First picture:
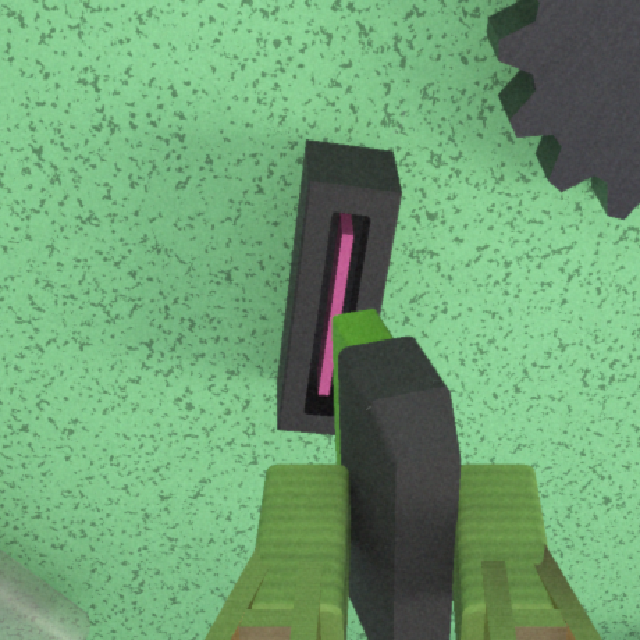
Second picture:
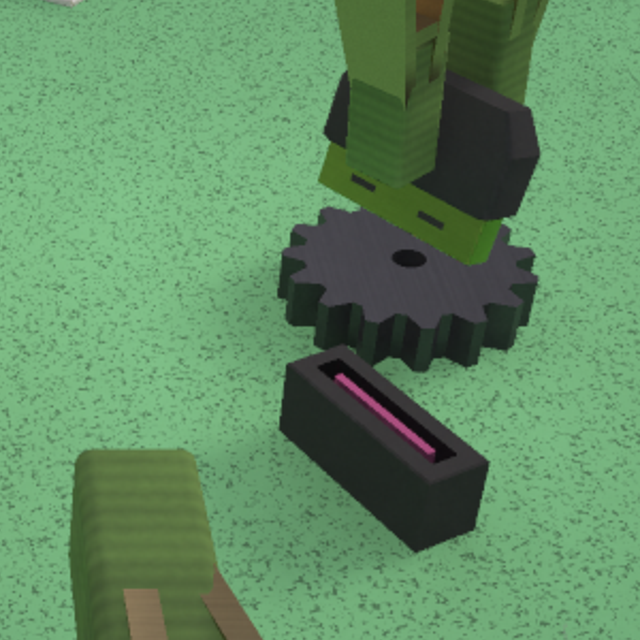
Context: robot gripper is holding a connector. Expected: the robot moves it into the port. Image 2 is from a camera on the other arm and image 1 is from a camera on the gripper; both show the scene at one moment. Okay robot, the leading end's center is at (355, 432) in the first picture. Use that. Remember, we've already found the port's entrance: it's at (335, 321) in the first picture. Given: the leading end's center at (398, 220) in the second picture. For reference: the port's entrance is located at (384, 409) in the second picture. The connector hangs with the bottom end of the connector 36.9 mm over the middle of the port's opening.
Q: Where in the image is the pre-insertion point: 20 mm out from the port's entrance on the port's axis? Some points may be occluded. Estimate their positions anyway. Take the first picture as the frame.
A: (341, 391)

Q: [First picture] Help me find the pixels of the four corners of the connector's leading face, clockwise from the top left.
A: (330, 314), (376, 307), (376, 531), (337, 539)

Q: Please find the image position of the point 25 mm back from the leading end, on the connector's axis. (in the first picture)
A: (424, 561)

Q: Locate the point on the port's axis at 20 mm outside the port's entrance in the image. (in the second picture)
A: (400, 318)

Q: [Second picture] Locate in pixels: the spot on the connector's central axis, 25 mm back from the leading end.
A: (450, 79)

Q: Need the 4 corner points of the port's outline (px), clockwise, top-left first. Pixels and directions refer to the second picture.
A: (315, 366), (339, 357), (458, 455), (433, 464)

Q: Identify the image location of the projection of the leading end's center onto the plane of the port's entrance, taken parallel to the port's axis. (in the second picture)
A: (369, 395)

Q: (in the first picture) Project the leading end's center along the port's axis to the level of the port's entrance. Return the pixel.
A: (342, 293)

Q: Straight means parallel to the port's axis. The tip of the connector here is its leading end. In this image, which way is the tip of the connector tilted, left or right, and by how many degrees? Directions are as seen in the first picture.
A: Left, 14 degrees

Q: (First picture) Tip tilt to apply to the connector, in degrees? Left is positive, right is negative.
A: -14°

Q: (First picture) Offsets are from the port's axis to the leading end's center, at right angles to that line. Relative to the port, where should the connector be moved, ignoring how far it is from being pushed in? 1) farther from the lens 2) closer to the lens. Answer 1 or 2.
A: 1

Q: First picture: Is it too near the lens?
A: Yes

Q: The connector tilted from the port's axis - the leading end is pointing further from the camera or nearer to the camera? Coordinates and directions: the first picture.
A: nearer

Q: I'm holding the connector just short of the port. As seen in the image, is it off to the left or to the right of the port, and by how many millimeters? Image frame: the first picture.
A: To the right, 1.4 mm

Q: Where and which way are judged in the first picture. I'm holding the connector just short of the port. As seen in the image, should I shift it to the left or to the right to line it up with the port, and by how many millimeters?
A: To the left, 1.4 mm

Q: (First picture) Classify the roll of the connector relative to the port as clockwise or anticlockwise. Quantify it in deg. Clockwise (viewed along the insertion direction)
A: anticlockwise, 10°

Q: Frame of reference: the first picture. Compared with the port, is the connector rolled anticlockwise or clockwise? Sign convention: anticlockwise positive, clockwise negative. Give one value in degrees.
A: 10
